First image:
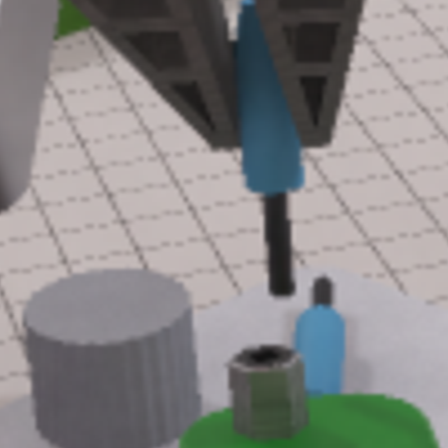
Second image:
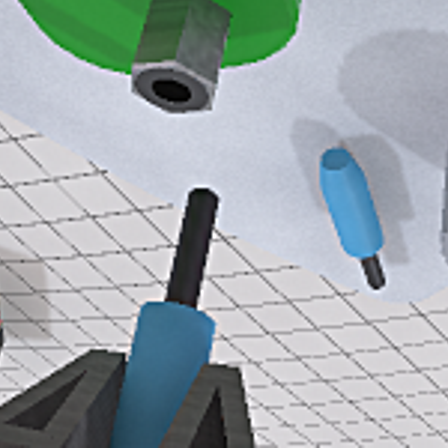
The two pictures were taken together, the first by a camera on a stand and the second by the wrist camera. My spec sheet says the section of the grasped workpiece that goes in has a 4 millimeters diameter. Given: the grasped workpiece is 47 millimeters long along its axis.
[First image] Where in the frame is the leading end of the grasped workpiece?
(282, 295)
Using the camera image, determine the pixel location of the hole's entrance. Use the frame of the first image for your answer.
(264, 356)
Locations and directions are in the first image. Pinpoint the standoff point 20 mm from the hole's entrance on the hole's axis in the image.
(251, 228)
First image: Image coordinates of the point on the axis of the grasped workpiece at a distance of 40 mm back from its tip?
(263, 44)
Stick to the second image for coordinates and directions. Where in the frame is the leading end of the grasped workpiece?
(204, 193)
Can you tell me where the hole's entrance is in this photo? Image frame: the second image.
(171, 90)
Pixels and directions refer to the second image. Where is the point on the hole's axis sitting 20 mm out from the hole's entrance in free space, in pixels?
(135, 241)
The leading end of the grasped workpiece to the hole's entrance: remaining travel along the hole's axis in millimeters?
2.2 mm
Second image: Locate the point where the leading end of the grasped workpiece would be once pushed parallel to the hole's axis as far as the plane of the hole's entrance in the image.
(207, 178)
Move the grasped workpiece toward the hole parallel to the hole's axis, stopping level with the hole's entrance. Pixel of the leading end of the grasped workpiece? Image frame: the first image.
(283, 309)
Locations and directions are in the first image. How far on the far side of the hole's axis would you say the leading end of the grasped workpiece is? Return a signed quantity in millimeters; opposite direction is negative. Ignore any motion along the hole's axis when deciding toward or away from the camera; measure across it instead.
19.5
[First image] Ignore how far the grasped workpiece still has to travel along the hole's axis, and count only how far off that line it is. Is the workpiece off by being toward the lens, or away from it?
Away from the lens, 19.5 mm.
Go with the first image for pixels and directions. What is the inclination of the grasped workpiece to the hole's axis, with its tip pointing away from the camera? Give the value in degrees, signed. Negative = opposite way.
0
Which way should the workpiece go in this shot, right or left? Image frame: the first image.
It should go left.
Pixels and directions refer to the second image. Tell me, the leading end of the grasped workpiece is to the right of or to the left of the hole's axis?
Right
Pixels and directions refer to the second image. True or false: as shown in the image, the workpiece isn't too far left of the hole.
True
